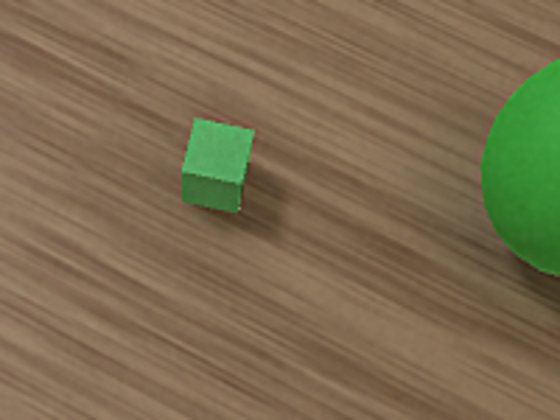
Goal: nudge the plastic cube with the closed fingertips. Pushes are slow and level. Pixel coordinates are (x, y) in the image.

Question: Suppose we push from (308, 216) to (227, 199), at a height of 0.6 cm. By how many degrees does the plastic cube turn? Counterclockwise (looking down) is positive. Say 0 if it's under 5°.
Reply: -30

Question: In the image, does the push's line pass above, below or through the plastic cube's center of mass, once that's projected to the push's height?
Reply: Below it

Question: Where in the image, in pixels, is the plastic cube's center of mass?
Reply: (217, 166)
